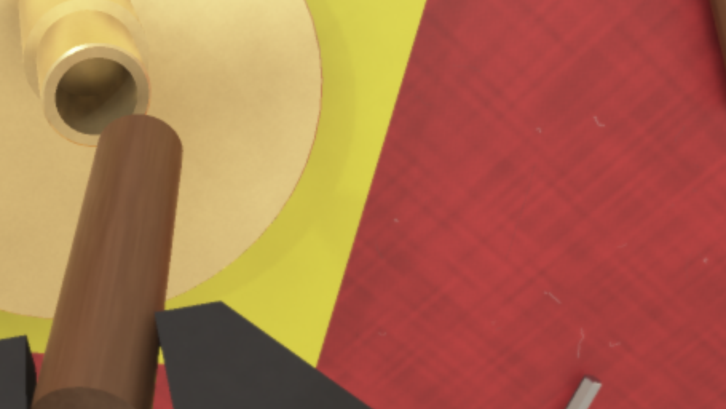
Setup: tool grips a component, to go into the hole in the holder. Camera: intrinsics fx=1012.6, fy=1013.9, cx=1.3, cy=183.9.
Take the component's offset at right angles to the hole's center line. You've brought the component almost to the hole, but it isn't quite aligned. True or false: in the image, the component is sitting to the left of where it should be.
False

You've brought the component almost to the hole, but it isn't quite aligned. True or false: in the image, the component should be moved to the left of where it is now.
True
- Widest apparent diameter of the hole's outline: 83 px
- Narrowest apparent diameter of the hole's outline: 76 px
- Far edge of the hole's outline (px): (107,133)
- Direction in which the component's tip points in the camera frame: [0.21, -0.55, 0.81]

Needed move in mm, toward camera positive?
4.7 mm

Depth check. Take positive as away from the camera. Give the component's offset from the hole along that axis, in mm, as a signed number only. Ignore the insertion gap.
+4.7
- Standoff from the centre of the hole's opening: 11.6 mm
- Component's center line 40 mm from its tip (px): (101,355)
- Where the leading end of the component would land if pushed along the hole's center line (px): (129,118)

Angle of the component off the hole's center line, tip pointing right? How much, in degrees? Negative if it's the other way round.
15

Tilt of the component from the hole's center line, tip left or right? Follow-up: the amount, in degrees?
Right, 15 degrees
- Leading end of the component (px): (139,151)

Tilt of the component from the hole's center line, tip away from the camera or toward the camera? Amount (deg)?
Toward, 4 degrees
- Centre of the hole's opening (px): (96,97)
